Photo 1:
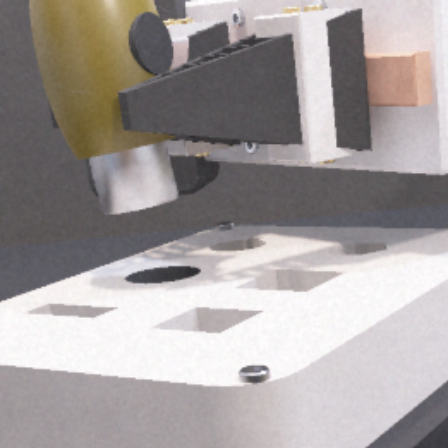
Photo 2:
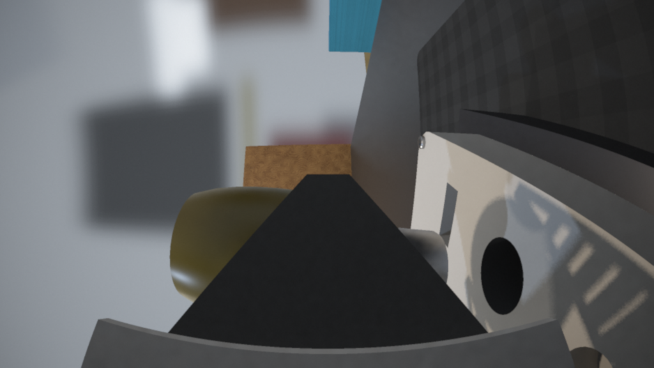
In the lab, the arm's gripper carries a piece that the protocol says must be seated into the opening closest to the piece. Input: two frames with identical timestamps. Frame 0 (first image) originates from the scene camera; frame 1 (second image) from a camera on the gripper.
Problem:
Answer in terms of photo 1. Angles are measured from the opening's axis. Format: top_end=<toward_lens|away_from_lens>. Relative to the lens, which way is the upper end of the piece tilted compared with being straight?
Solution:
top_end=away_from_lens
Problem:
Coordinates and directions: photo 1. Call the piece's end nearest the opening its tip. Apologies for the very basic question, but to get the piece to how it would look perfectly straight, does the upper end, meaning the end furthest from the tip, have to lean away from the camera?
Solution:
No
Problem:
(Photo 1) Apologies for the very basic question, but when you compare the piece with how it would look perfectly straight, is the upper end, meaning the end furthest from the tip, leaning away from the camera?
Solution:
Yes
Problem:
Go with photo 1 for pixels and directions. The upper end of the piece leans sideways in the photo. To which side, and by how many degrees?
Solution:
Left, 7°
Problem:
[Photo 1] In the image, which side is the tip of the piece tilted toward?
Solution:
Right
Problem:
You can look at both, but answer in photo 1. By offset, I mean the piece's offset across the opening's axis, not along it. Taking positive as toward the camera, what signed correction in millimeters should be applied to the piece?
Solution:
-1.9 mm
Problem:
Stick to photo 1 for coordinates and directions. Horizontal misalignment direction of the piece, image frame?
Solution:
left
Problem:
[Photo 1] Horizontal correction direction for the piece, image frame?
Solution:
right
